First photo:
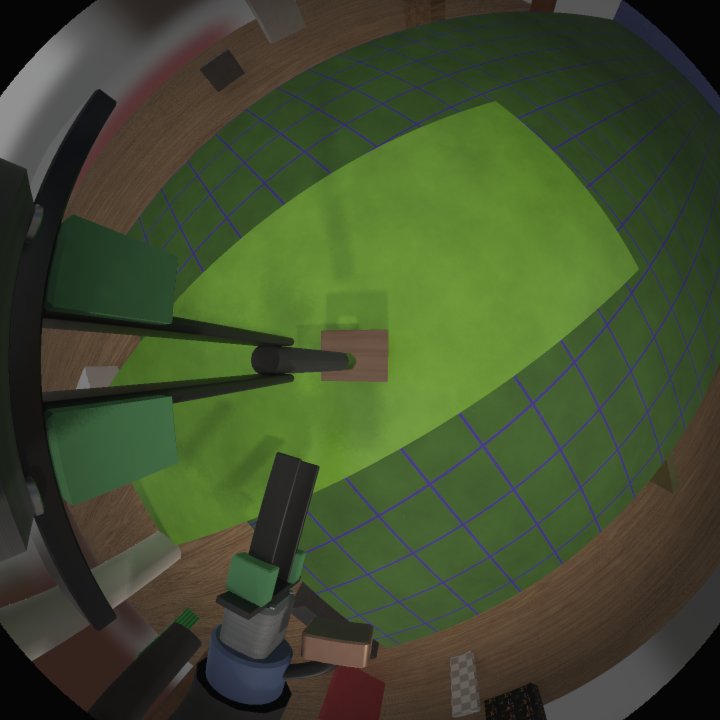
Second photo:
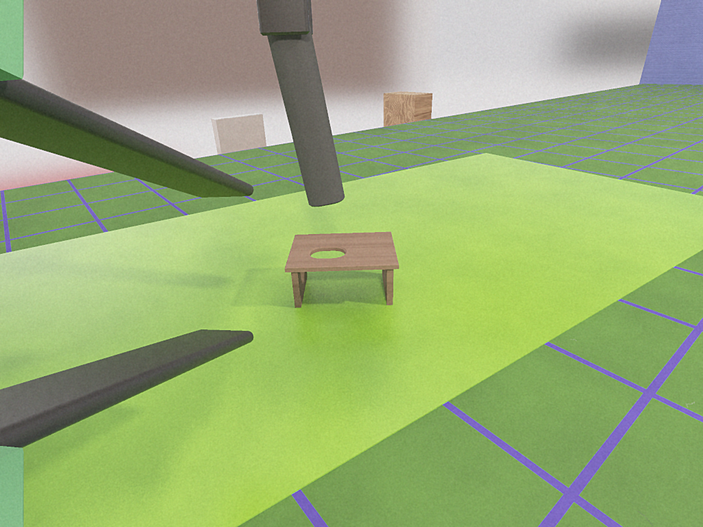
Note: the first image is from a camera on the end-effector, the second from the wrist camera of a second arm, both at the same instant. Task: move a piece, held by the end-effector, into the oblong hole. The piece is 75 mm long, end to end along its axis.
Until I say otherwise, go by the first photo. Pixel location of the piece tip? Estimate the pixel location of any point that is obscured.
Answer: [337, 361]
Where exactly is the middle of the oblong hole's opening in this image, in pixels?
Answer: [344, 361]
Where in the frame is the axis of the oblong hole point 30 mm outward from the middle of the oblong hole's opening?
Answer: [333, 361]
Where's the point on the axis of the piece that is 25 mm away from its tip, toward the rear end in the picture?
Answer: [319, 361]
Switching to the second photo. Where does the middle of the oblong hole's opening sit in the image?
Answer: [327, 251]
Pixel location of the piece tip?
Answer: [327, 201]
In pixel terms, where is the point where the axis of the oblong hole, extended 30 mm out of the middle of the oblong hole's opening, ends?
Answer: [323, 190]
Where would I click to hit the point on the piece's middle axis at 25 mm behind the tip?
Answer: [314, 145]
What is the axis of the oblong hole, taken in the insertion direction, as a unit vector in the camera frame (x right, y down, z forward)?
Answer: [0.03, 0.89, 0.45]
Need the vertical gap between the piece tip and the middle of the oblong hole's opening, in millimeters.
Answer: 24.8
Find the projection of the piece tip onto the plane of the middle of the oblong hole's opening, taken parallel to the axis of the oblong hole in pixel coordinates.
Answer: [330, 252]
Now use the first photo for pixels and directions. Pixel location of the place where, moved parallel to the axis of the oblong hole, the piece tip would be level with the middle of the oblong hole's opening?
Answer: [345, 361]
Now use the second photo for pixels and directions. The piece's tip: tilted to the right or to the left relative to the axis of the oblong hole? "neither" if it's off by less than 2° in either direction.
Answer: Right
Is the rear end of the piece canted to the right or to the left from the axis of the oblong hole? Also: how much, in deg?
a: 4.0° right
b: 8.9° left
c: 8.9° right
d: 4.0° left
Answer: b
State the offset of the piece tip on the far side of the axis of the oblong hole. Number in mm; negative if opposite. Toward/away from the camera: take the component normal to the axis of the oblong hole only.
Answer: -0.2
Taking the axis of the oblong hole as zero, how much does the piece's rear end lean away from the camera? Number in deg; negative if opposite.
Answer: 1.4
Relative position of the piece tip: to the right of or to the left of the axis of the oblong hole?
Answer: Right
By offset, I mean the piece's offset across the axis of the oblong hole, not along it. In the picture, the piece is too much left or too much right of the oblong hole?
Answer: Too much right
